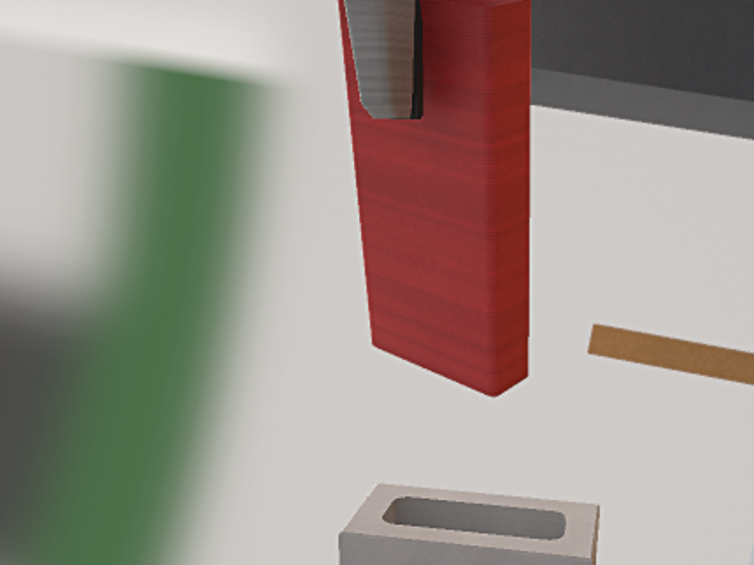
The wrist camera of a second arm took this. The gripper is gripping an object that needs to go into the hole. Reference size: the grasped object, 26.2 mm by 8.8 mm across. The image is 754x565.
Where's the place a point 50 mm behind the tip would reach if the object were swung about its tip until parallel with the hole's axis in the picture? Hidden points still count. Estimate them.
(454, 4)
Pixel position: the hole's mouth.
(475, 517)
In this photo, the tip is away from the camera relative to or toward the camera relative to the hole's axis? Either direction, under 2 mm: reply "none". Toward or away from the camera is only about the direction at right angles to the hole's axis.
away
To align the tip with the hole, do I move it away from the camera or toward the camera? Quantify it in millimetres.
toward, 6.0 mm
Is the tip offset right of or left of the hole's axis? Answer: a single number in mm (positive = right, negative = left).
-4.8
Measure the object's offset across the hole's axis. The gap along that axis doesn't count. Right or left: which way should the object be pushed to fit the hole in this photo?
It should be pushed to the right.
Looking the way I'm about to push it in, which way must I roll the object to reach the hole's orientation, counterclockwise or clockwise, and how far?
Counterclockwise, 31°.
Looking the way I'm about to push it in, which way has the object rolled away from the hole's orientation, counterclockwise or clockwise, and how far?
Clockwise, 31°.
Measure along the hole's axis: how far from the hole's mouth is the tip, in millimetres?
23.2 mm
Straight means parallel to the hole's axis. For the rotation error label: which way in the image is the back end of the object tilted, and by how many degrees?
Left, 3°
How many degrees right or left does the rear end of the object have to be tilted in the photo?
3° right.
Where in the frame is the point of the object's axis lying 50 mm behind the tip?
(430, 7)
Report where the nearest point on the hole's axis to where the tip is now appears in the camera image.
(479, 373)
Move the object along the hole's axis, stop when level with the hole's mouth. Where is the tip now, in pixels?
(445, 501)
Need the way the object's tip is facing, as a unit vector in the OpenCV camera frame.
[0.03, 0.84, 0.55]
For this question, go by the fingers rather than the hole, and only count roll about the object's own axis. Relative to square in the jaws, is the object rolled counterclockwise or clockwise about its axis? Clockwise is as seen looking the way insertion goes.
clockwise
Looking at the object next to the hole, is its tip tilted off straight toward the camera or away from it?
Its tip is tilted off away from the camera.
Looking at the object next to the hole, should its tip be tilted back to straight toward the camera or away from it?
Its tip should be tilted back toward the camera.
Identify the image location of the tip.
(447, 361)
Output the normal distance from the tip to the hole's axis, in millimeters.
7.7 mm
